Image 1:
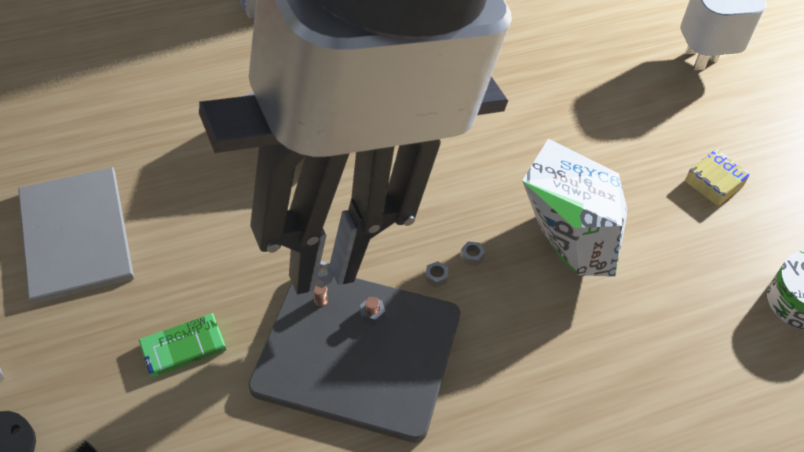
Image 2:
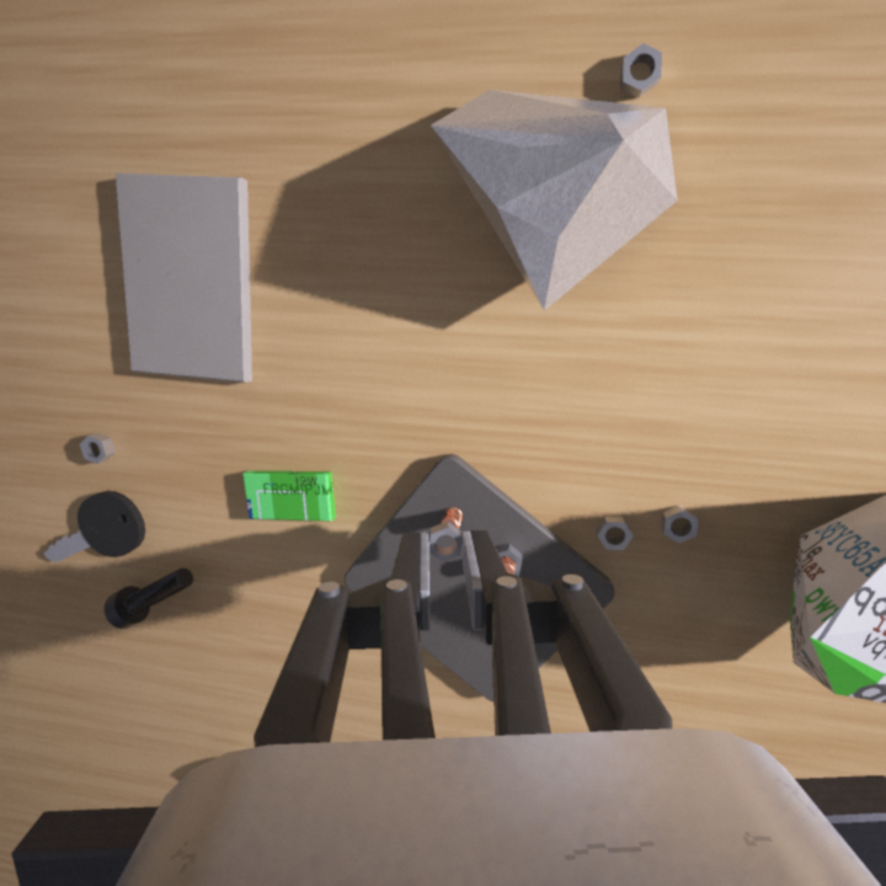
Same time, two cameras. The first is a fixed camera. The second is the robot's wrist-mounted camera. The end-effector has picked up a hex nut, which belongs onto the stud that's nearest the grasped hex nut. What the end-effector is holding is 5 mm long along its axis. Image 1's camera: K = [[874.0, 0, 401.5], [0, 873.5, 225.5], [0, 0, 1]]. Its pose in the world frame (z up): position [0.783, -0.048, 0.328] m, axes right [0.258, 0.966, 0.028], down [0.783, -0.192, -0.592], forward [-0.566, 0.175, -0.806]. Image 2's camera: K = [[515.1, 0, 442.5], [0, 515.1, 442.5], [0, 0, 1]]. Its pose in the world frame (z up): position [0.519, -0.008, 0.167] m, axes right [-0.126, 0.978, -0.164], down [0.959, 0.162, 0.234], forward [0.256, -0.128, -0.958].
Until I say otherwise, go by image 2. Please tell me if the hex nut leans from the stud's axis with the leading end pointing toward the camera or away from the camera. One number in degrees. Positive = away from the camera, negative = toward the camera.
+4.7
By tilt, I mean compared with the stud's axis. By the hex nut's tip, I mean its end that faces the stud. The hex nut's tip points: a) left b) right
a
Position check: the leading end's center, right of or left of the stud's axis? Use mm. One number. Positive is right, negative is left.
+0.1
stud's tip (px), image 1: [320, 288]
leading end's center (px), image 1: [319, 277]
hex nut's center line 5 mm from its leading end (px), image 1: [320, 270]
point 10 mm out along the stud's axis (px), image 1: [318, 275]
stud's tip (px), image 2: [449, 526]
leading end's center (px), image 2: [445, 538]
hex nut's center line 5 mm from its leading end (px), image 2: [445, 544]
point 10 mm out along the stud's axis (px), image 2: [444, 539]
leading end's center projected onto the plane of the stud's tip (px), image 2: [449, 526]
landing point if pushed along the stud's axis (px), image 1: [320, 289]
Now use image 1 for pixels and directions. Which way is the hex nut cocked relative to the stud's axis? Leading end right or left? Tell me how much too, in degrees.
left, 10.9 degrees
